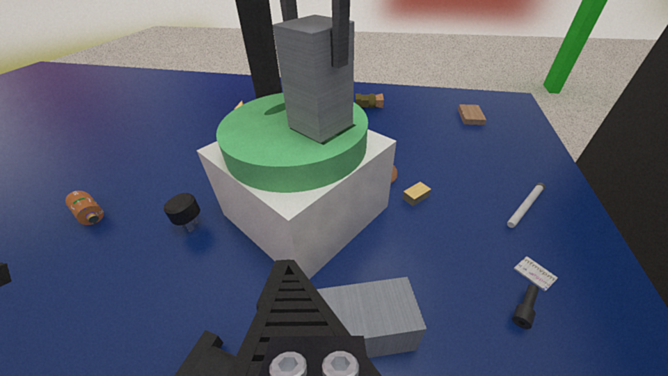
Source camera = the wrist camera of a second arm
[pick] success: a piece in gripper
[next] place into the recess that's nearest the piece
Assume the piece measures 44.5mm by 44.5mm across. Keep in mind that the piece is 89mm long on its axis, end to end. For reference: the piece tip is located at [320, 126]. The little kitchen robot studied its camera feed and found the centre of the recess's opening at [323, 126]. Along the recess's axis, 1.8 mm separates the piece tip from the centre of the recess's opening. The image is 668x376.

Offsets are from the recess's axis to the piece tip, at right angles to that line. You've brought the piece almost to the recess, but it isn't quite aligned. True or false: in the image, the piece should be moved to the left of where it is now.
False

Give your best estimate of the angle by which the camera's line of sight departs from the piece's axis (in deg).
61

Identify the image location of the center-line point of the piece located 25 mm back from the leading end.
[319, 101]

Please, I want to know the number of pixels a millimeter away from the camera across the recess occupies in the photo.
0.5

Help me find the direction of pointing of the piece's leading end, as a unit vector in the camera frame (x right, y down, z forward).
[0.03, 0.75, 0.66]

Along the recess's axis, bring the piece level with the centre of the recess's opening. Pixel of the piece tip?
[320, 127]

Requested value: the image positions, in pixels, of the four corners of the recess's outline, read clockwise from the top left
[289, 128], [322, 111], [356, 125], [323, 145]
